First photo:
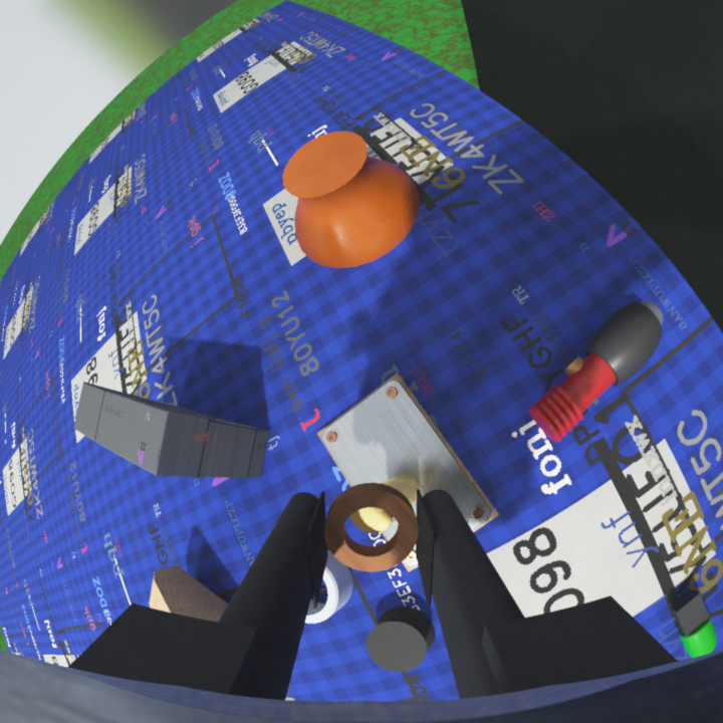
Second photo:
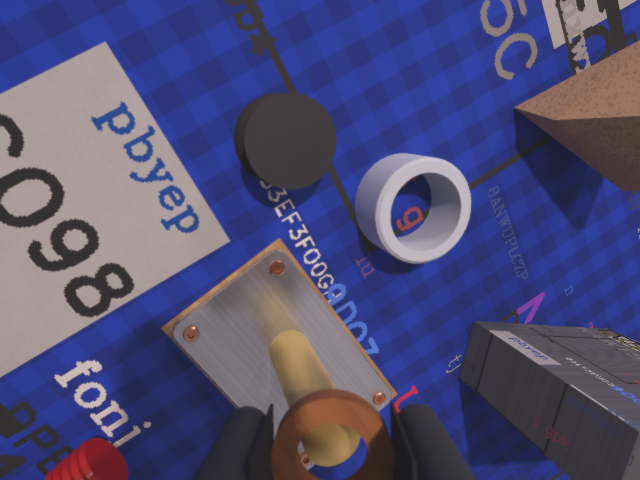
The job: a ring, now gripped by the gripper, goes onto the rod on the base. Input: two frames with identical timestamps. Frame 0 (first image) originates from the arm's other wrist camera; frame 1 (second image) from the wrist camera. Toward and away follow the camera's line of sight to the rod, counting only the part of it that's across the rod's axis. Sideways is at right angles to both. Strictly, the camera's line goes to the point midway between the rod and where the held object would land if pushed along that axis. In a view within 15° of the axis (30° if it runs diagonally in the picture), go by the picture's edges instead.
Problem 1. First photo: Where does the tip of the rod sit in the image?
(370, 511)
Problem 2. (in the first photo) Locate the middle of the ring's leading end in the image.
(371, 523)
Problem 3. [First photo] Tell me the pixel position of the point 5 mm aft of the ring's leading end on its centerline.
(371, 530)
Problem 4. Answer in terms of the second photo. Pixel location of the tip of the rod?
(332, 439)
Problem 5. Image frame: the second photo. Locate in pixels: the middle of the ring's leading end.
(332, 446)
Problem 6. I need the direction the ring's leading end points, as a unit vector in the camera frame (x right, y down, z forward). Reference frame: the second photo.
[0.02, 0.00, 1.00]
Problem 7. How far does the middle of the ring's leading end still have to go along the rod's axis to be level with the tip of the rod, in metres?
0.0057 m
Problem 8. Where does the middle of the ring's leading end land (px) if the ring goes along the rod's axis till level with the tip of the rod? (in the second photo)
(325, 431)
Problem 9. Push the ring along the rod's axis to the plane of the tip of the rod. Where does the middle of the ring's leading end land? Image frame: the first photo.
(376, 519)
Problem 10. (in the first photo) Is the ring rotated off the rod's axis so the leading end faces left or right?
left
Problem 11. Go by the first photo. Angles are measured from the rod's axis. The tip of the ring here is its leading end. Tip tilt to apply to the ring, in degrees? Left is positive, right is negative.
-16°
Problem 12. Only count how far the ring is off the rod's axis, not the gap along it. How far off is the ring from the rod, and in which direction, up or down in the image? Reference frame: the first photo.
2.6 mm down
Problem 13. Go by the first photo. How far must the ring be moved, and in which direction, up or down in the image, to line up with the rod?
2.6 mm up
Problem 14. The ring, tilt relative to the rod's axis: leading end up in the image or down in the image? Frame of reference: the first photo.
up
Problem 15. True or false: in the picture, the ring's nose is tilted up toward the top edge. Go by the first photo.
True
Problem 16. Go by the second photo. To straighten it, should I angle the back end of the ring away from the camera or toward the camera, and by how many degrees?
Away from the camera, 18 degrees
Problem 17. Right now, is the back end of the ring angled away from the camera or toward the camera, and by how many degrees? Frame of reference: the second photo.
Toward the camera, 18 degrees
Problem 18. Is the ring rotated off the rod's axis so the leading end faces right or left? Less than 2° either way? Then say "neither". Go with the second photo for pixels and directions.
right
